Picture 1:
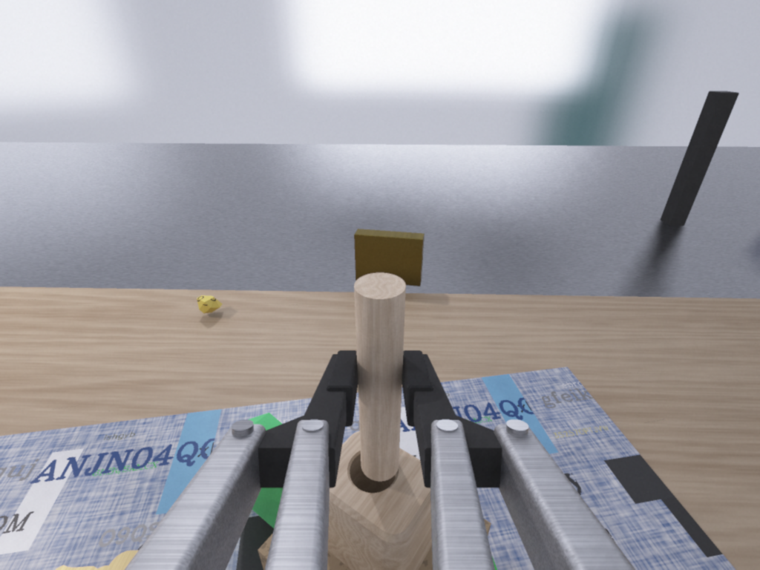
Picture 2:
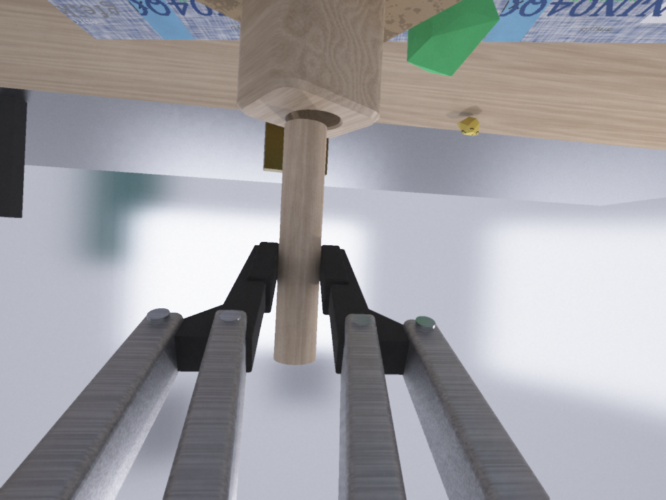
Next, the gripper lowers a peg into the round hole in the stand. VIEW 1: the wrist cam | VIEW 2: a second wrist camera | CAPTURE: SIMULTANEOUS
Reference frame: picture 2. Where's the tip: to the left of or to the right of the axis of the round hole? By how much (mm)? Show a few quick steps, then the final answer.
Tip at [305, 126], round hole at [314, 121]
Gap along the axis ≈ 1.9 mm
Pushed straight in, it lands at [306, 121]
Its miss has a component of 7.9 px to the left
Scale that way ≈ 2.81 px/mm
Offset = 7.9 / 2.81 = 2.8 mm
=> Left, 2.8 mm
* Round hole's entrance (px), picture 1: [373, 469]
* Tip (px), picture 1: [380, 463]
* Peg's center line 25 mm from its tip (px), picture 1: [380, 420]
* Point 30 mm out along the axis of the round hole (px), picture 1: [372, 417]
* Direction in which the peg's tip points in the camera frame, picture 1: [0.00, 0.86, 0.51]
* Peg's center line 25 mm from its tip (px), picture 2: [302, 196]
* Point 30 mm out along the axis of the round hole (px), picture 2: [310, 205]
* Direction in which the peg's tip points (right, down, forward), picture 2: [0.05, -1.00, -0.01]
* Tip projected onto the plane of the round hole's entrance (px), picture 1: [380, 466]
